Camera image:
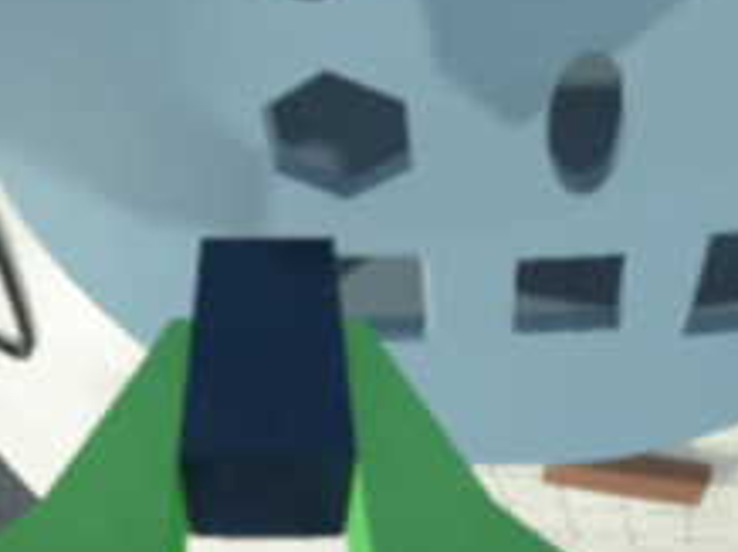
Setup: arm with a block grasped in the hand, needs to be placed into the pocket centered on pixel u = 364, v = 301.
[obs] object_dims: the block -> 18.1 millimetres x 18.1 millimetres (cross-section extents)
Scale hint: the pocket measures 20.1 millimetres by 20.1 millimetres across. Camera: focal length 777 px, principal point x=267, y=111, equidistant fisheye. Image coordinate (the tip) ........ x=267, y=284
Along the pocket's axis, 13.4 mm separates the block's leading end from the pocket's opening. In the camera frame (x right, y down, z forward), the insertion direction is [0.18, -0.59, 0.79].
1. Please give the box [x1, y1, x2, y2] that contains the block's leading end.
[202, 236, 331, 326]
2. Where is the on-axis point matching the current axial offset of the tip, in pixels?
x=355, y=366
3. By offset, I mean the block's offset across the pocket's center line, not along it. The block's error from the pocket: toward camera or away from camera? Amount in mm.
Toward camera, 16 mm.
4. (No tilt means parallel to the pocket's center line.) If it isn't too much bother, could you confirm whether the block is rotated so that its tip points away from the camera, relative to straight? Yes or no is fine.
Yes
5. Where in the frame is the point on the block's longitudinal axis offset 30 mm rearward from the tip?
x=267, y=462
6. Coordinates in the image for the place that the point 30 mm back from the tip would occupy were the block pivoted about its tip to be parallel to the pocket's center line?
x=220, y=473
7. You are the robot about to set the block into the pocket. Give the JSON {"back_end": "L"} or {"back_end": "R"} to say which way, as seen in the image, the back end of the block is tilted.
{"back_end": "R"}
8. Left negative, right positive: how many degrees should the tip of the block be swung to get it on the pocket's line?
10°
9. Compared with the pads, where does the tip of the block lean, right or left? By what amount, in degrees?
0°
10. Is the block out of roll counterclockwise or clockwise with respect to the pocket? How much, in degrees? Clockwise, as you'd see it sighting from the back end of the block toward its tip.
clockwise, 10°
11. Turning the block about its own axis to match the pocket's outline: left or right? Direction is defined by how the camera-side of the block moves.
left
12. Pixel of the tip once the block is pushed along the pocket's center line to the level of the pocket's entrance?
x=283, y=218
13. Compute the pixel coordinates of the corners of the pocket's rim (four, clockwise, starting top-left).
x=295, y=260, x=421, y=259, x=427, y=337, x=313, y=337
